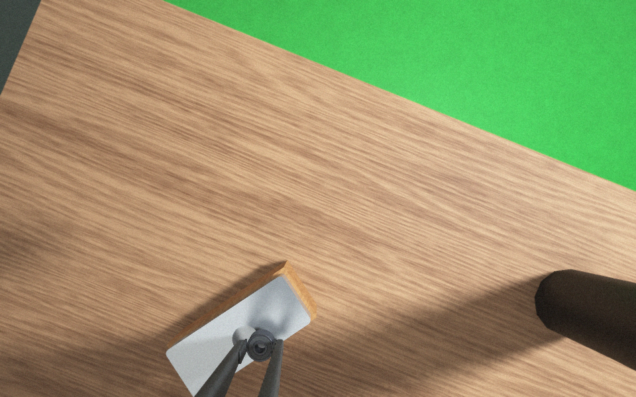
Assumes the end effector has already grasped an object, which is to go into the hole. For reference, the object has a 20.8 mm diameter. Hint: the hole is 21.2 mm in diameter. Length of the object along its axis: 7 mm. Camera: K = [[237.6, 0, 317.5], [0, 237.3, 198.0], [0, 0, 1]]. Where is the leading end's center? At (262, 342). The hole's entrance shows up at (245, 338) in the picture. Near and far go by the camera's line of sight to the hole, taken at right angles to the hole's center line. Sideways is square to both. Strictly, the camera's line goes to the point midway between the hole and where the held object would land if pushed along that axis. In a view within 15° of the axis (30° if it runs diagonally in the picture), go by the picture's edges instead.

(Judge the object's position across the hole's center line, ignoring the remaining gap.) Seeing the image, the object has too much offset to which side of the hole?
The right
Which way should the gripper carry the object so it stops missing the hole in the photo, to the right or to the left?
It should carry it to the left.
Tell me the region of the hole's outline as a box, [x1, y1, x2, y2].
[232, 325, 258, 352]
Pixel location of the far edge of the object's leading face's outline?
(256, 355)
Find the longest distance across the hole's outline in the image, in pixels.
27 px
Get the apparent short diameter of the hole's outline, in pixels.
26 px
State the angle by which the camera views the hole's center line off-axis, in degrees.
33 degrees
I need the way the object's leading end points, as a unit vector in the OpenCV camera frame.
[0.03, 0.03, 1.00]
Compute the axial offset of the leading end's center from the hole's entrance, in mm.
5.4 mm
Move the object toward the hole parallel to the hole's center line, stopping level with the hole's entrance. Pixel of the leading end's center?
(263, 338)
